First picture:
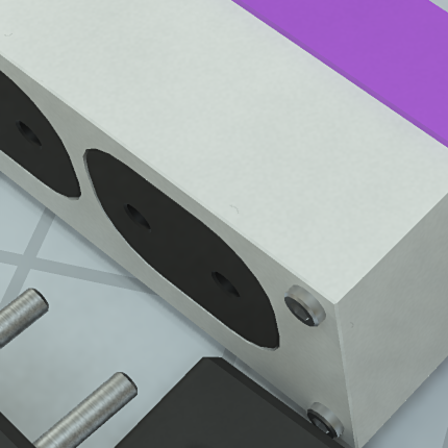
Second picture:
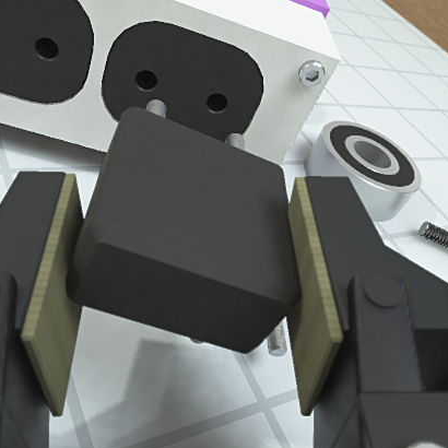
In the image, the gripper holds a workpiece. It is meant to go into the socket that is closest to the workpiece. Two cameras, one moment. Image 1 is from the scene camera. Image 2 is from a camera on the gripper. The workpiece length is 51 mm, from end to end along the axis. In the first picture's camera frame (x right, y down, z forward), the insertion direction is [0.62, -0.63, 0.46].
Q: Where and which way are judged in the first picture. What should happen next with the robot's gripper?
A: Swing the workpiece's tail end 3.0° down in the image, pivoting on its tip. Twist it 4.9° counterclockwise, as seen from its tail end. Shift the workpiece 5 mm away from the camera. Then guide it straight in.
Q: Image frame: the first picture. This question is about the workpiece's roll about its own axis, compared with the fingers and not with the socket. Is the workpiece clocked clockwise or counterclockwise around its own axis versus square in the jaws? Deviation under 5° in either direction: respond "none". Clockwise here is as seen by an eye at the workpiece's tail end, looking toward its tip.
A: Clockwise
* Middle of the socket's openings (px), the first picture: [180, 251]
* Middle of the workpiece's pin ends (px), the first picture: [84, 338]
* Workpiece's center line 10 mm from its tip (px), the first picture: [28, 384]
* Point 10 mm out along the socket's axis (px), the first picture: [132, 295]
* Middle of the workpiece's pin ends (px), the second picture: [196, 124]
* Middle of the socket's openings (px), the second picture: [182, 92]
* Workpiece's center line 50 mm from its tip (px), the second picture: [181, 298]
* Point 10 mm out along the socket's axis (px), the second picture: [180, 113]
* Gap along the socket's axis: 21 mm
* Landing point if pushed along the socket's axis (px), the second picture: [197, 79]
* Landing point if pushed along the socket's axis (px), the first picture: [188, 244]
